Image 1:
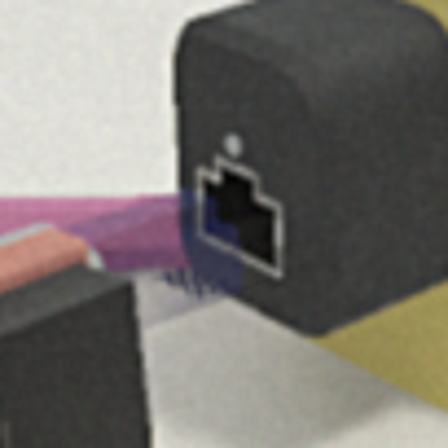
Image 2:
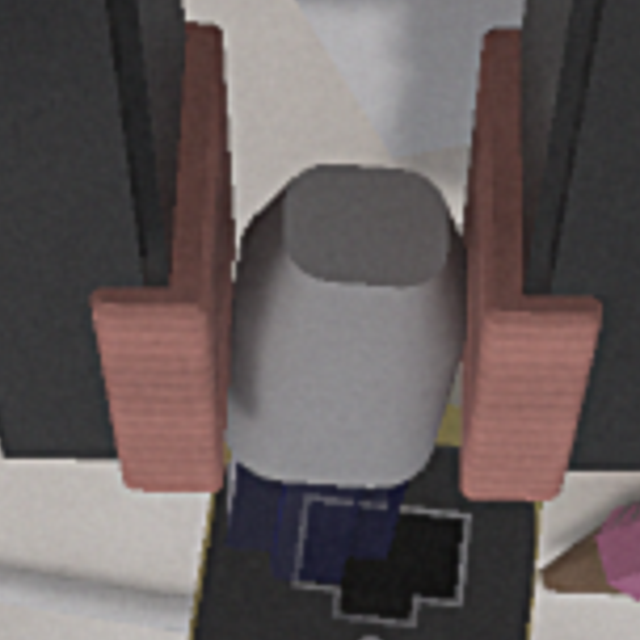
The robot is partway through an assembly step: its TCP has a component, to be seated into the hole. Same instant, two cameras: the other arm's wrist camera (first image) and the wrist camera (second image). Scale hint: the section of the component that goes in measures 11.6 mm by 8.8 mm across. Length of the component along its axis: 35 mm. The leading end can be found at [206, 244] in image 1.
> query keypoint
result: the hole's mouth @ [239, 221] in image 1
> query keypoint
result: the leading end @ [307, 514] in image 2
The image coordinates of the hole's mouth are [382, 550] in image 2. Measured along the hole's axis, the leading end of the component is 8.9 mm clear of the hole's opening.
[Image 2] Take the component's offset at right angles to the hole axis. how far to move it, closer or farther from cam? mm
farther, 2 mm

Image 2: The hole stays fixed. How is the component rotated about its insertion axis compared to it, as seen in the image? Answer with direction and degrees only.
counterclockwise 5 degrees

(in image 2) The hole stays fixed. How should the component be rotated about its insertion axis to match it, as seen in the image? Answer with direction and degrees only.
clockwise 5 degrees

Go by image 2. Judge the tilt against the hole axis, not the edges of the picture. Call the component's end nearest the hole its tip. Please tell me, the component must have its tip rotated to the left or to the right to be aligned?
To the right.

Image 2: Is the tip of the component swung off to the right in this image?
No.
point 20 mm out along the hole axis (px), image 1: [80, 283]
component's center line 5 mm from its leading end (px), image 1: [164, 260]
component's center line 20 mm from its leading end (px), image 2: [337, 367]
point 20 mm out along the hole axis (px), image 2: [401, 415]
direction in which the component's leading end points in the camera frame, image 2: [-0.09, 0.38, 0.92]
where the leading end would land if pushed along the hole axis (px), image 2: [303, 569]
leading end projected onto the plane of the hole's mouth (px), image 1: [275, 217]
